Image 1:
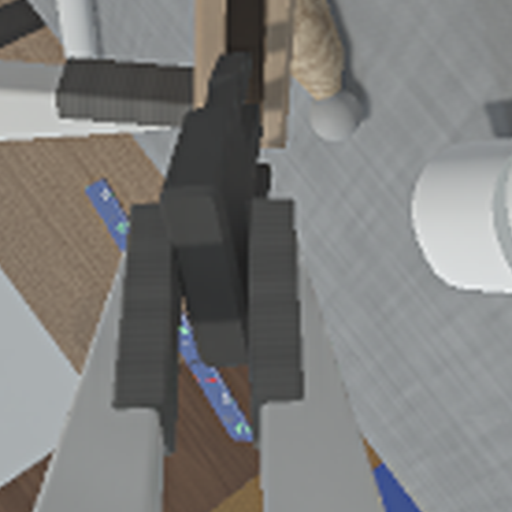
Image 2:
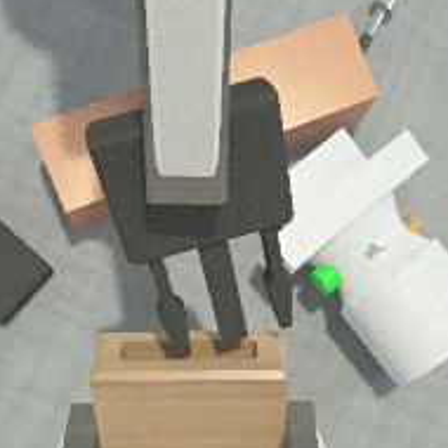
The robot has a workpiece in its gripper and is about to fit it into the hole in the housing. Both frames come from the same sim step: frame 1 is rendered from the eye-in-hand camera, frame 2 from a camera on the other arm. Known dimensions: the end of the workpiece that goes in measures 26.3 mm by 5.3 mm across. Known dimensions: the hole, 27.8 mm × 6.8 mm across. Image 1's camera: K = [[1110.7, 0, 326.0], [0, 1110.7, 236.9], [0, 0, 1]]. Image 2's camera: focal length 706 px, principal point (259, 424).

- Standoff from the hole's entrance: 4 mm
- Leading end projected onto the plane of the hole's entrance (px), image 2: (233, 348)
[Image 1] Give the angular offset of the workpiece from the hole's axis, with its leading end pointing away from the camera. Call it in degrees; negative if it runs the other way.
+10
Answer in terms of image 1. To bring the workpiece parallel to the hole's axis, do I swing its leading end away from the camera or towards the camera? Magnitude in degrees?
10° towards
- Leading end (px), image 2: (233, 334)
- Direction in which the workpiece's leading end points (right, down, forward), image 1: [0.05, -0.57, 0.82]
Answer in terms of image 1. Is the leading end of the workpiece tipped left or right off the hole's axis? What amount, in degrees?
6° right
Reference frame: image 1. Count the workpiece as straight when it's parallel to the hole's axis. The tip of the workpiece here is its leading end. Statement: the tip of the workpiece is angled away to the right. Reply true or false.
true
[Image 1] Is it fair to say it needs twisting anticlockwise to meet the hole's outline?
No
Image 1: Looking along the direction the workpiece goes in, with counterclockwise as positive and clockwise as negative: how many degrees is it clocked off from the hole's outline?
12°
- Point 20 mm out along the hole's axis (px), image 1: (245, 138)
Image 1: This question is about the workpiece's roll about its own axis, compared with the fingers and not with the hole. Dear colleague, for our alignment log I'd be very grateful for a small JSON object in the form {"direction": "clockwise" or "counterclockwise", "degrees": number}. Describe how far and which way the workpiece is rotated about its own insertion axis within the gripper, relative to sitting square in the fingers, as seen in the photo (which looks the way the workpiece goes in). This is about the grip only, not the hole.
{"direction": "counterclockwise", "degrees": 7}
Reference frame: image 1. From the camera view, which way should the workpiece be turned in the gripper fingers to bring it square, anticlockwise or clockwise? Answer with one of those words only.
clockwise
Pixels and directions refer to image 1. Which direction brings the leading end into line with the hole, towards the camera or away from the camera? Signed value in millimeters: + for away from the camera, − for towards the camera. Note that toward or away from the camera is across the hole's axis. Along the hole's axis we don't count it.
-9
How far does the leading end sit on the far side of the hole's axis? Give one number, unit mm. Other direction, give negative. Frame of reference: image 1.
+9
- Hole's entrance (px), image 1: (245, 60)
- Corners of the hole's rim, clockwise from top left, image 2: (122, 340), (256, 339), (257, 359), (119, 360)
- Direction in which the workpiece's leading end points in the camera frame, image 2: [0.15, 0.65, 0.74]
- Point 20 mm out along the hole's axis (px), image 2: (183, 262)
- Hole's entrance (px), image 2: (189, 349)
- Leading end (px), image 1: (245, 117)
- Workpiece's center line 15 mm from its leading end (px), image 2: (219, 273)
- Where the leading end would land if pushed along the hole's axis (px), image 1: (245, 104)
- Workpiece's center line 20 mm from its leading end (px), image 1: (232, 180)
